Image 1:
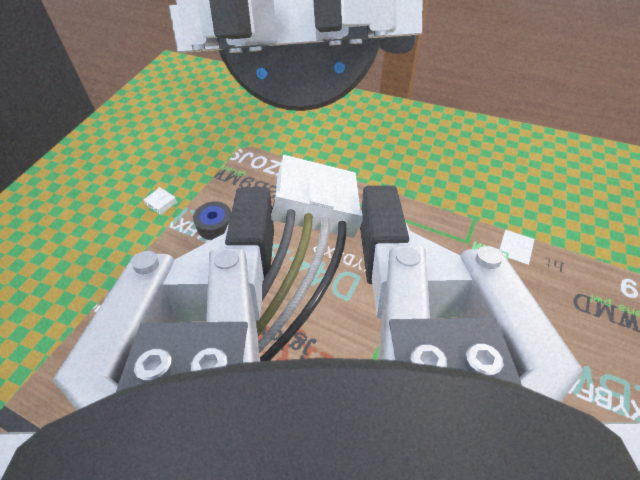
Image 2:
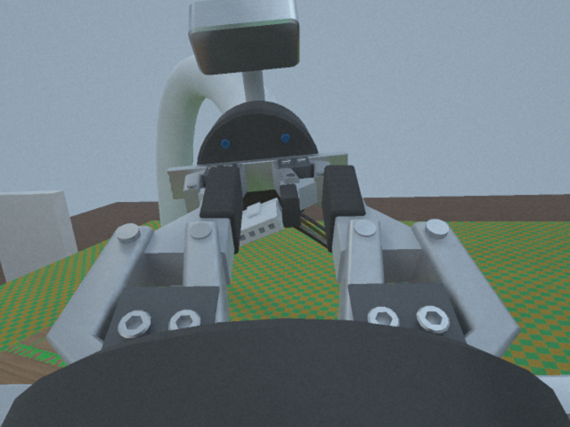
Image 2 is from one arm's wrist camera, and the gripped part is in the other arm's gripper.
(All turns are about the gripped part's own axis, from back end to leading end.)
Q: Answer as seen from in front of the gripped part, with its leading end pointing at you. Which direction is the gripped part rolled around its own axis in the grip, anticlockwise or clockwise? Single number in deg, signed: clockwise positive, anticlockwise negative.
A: -17

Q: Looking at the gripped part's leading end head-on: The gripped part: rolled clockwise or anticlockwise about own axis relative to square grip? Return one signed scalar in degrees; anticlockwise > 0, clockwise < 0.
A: 17
